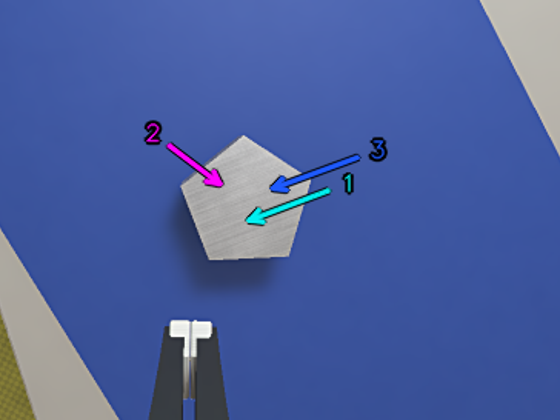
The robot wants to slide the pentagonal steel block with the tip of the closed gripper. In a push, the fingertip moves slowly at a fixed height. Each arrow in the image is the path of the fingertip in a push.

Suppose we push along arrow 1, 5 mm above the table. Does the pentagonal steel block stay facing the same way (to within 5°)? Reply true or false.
false
